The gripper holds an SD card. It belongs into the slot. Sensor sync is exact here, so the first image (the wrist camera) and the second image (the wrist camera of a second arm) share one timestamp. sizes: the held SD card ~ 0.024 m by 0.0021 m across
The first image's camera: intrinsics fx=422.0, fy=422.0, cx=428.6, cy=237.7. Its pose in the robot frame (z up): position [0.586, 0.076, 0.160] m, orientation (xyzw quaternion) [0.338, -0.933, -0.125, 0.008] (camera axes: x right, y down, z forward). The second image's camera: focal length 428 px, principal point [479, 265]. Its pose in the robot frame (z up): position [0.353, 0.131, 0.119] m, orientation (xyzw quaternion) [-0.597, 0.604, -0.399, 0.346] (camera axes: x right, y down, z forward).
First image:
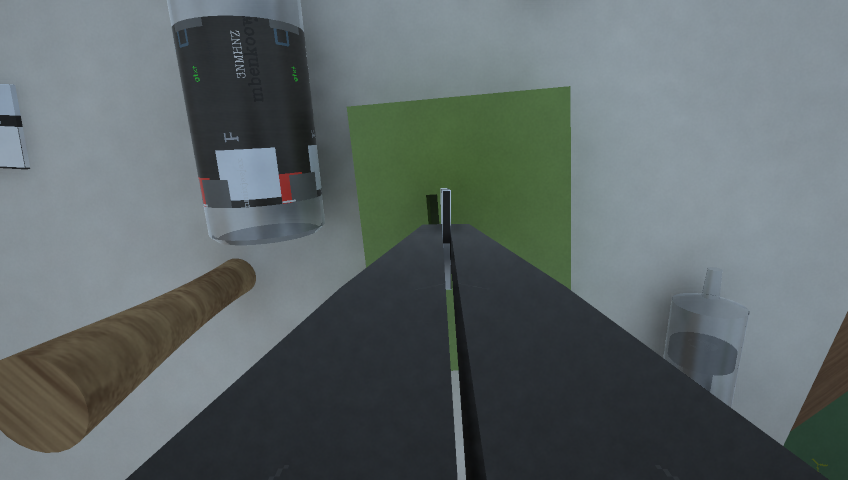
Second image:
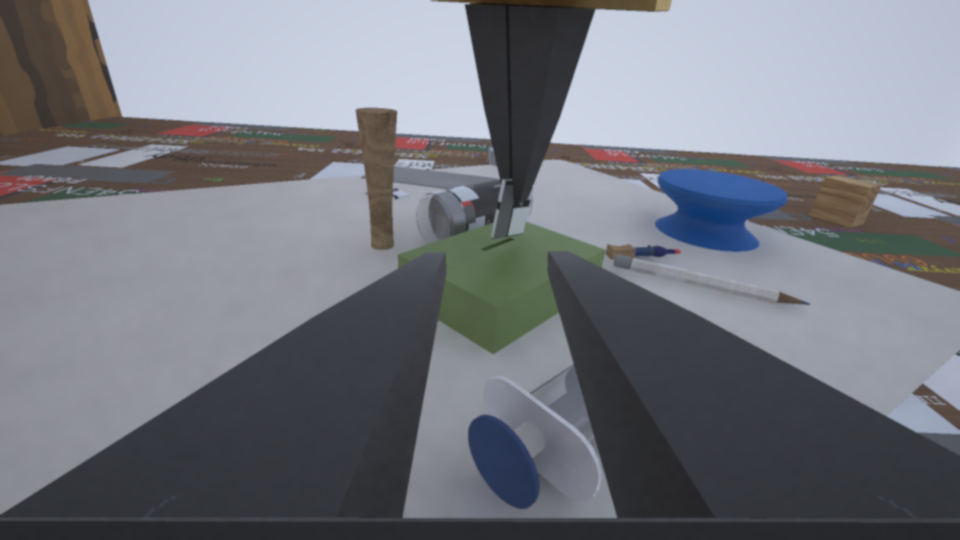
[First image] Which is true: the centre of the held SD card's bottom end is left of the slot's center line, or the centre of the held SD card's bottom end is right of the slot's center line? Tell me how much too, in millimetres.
Right, 3 mm
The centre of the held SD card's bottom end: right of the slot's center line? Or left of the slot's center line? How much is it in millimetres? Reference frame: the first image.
Right, 3 mm
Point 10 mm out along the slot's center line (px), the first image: [432, 240]
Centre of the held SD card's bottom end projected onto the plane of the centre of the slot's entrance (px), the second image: [506, 244]
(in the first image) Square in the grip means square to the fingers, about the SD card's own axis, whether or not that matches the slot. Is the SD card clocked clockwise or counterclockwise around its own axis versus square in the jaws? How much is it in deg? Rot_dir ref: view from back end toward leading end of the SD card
0.0°
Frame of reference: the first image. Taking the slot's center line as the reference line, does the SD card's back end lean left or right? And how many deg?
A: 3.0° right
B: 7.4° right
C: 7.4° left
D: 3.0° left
A
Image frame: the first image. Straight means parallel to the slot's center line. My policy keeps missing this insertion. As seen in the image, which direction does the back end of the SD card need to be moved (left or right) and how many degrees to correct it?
Left, 3.0 degrees
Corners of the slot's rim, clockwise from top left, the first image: [426, 194], [437, 194], [442, 269], [432, 270]
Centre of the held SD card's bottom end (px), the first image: [444, 226]
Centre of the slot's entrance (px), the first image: [434, 233]
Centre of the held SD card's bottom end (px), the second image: [507, 236]
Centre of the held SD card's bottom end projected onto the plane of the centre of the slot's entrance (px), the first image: [444, 223]
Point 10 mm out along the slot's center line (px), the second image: [499, 227]
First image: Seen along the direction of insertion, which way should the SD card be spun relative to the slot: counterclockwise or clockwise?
It should be spun counterclockwise.
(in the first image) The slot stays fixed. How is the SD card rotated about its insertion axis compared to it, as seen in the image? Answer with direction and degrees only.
clockwise 3.7 degrees
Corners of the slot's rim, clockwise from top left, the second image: [480, 249], [510, 237], [514, 239], [484, 251]
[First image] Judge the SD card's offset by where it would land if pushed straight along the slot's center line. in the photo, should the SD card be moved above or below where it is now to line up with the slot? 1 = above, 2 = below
2
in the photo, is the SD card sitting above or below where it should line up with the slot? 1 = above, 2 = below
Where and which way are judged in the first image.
1
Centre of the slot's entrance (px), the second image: [498, 244]
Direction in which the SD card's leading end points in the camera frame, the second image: [-0.17, 0.90, 0.41]
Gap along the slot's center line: 5 mm
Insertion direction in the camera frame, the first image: [0.07, -0.24, 0.97]
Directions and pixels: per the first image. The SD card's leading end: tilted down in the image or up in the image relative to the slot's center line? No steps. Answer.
Down
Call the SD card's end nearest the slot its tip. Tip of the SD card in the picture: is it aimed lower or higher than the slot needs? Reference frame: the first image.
lower
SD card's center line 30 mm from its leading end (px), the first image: [446, 239]
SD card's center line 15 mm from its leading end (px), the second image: [512, 210]
